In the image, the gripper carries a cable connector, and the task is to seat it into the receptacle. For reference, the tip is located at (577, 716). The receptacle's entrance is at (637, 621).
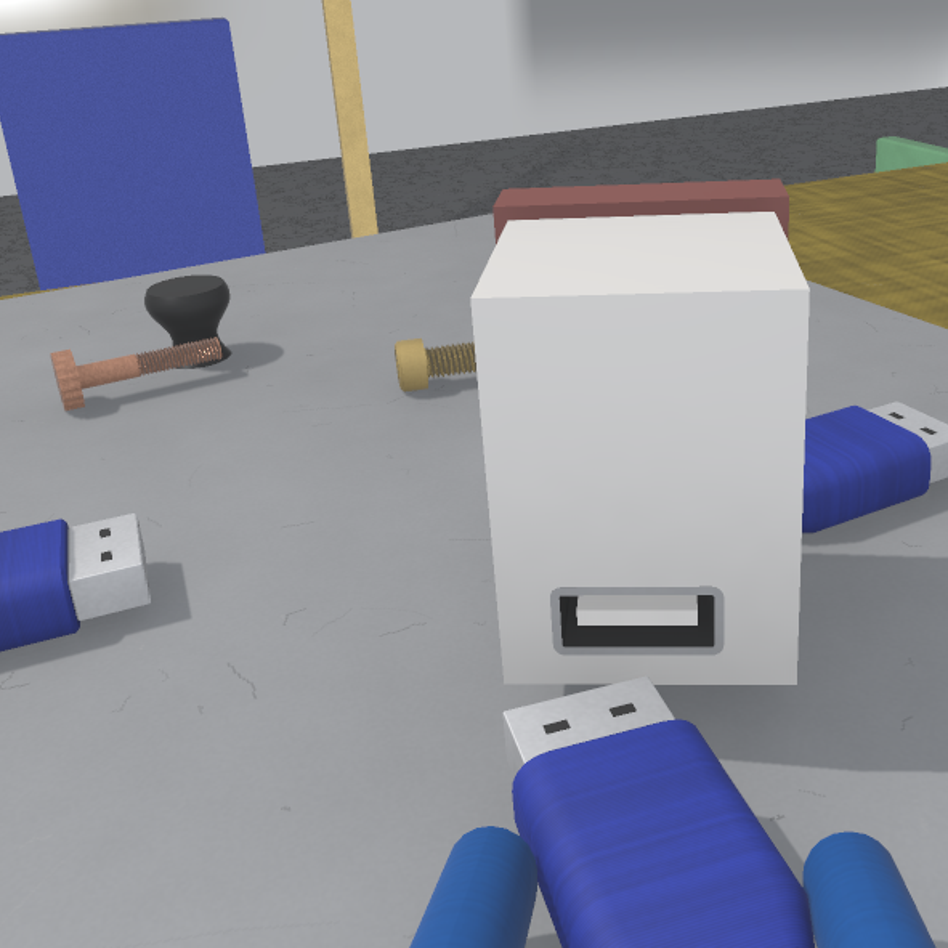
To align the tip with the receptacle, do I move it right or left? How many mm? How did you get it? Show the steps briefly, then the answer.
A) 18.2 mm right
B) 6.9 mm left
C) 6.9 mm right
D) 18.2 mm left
Tip at (577, 716), receptacle at (637, 621)
Gap along the axis ≈ 5.5 mm
Pushed straight in, it lands at (580, 689)
Its miss has a component of 53.4 px left
Scale that way ≈ 7.77 px/mm
Offset = 53.4 / 7.77 = 6.9 mm
Answer: C

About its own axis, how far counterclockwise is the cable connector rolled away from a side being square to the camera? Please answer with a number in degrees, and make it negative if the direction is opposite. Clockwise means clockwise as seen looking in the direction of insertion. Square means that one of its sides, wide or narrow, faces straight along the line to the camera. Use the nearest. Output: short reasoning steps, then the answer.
Across its tip, its midline runs from (504, 735) to (648, 698)
Square to the camera, that would run from (510, 754) to (643, 679)
So it's rolled about 19° clockwise
Answer: -19

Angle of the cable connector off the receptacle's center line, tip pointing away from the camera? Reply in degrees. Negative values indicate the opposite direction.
2

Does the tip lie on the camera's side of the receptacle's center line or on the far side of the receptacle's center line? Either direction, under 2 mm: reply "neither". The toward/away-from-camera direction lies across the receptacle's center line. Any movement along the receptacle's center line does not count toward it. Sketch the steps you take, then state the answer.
Tip at (577, 716), receptacle at (637, 621)
Gap along the axis ≈ 5.5 mm
Pushed straight in, it lands at (580, 689)
Its miss has a component of 71.5 px away from the camera
Scale that way ≈ 6.44 px/mm
Offset = 71.5 / 6.44 = 11.1 mm
Answer: far side

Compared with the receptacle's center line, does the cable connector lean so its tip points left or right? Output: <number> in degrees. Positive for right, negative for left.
-22

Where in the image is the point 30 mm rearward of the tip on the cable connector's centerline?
(670, 898)

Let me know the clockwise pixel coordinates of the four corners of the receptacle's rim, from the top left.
(559, 595), (714, 594), (714, 647), (562, 647)

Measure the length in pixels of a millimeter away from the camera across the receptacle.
6.6

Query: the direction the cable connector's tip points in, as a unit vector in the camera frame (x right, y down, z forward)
[-0.30, -0.33, 0.89]

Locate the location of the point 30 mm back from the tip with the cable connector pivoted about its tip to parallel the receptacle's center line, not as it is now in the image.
(560, 914)

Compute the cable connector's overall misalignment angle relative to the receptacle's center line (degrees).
22°
